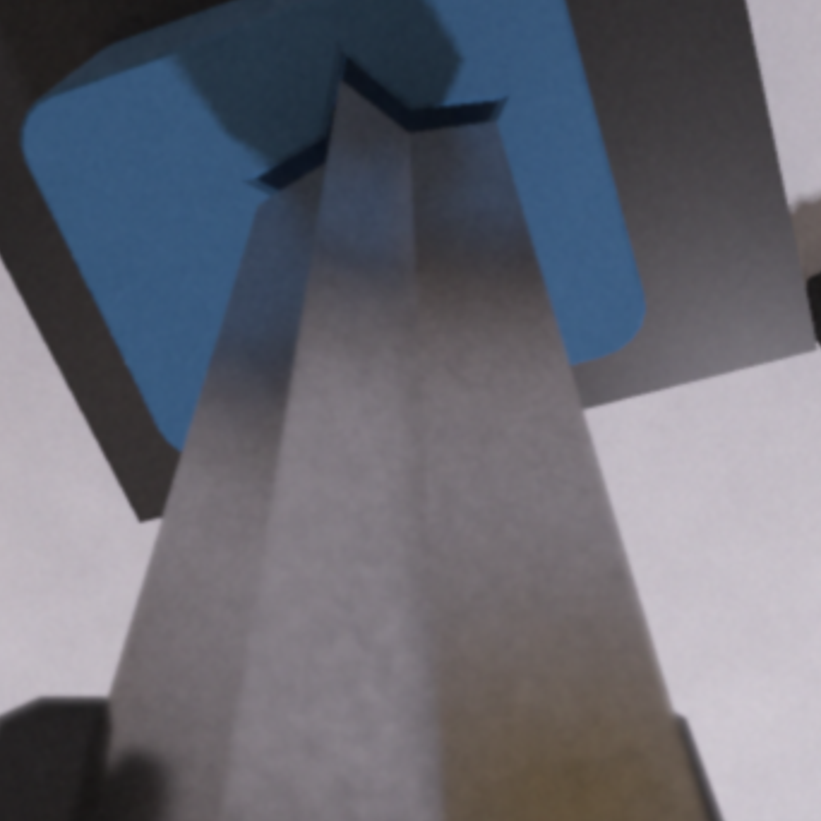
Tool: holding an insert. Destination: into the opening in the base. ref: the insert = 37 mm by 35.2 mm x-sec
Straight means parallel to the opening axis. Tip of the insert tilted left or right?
Left

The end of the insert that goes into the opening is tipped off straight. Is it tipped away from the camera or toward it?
toward

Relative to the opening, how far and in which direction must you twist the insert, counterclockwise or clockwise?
Twist it 2° clockwise.

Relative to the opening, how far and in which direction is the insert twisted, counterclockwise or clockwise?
It's twisted 2° counterclockwise.

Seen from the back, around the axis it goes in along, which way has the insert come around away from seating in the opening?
Counterclockwise
